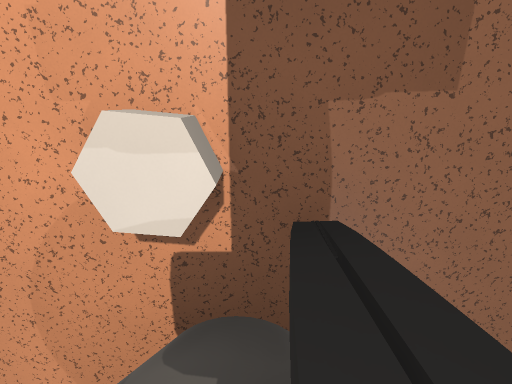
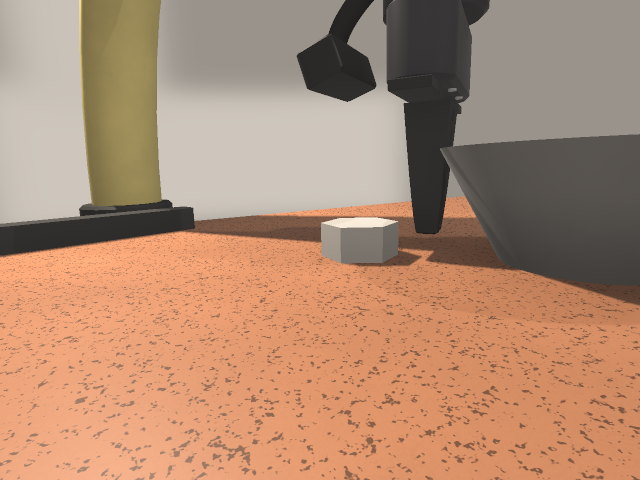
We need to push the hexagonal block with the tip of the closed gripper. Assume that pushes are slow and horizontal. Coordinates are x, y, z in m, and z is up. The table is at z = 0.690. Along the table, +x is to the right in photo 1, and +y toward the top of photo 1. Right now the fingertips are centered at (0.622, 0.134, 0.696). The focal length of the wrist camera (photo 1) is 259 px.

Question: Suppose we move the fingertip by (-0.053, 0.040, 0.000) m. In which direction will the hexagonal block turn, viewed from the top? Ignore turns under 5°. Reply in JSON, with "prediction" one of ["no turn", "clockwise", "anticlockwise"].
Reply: {"prediction": "anticlockwise"}

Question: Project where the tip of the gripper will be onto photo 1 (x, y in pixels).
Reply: (175, 137)

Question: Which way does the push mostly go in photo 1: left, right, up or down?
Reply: left

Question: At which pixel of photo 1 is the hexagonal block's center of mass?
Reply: (155, 171)

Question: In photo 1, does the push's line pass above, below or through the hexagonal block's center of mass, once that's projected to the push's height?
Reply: Above it
